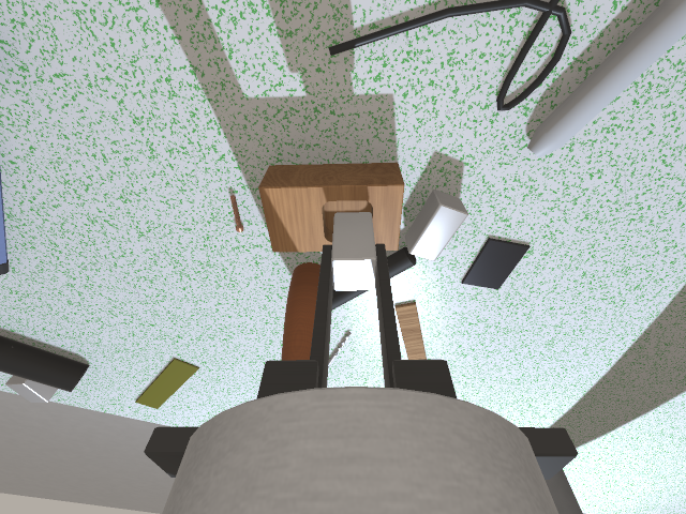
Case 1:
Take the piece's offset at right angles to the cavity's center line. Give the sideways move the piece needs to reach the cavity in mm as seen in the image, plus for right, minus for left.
-2.7 mm

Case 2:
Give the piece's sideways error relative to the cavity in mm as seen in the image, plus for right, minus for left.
+2.7 mm
